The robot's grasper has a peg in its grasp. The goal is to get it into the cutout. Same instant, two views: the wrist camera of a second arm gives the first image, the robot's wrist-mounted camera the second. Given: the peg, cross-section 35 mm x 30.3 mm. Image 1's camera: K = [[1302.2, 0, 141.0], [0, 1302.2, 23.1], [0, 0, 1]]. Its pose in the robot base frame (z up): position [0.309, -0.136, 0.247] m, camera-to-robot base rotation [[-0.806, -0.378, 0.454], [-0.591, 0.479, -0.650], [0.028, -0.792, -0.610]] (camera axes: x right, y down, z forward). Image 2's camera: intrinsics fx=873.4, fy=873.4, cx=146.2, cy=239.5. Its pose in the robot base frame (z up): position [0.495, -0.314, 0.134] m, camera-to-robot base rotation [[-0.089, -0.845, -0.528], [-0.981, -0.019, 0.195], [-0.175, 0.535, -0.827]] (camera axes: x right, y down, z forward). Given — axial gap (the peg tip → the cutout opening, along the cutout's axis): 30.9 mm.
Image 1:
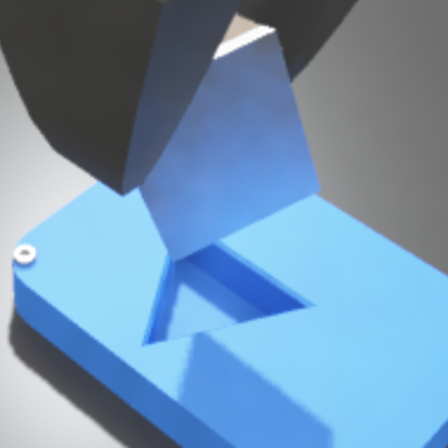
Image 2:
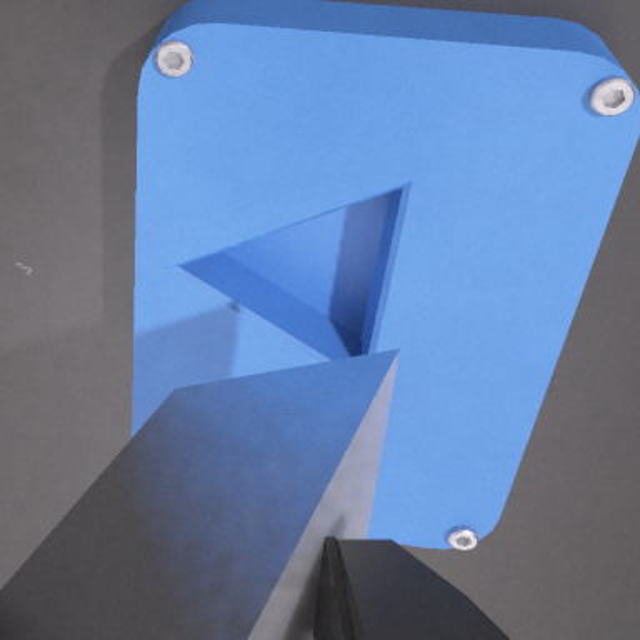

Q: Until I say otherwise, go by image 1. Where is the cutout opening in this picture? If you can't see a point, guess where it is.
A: (212, 286)
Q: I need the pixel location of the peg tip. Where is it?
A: (229, 194)
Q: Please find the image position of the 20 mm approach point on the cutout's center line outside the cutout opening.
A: (217, 226)
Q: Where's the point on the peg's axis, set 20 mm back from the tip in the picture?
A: (209, 142)
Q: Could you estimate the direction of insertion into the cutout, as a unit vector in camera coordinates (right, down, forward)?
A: [-0.03, 0.79, 0.61]
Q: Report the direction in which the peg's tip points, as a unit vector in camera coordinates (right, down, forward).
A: [0.25, 0.64, 0.73]
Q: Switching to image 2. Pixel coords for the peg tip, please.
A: (309, 428)
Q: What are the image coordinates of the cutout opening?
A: (312, 285)
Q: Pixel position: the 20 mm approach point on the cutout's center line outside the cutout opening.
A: (309, 365)
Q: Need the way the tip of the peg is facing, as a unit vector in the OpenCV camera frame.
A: [0.49, -0.40, 0.78]
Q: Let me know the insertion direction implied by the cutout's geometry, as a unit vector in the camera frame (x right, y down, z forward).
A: [0.17, -0.53, 0.83]
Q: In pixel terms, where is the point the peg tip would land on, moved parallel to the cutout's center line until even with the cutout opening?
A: (313, 296)
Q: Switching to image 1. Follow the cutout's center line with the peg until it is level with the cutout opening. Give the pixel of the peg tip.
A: (220, 289)
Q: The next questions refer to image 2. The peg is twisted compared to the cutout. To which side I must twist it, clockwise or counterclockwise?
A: Clockwise
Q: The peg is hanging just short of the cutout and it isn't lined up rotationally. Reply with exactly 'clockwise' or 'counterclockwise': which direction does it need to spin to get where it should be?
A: clockwise
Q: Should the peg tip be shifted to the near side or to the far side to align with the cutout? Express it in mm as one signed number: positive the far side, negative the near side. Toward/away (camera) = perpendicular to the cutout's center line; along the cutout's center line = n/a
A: -2.1
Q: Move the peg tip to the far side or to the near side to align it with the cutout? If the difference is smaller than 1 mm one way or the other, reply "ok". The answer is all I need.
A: near side
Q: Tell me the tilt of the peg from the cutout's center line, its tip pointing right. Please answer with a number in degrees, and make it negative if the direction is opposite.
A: 19
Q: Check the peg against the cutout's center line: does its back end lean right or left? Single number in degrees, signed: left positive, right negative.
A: 19
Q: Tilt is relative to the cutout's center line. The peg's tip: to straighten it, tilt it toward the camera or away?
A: Toward, by 7°.
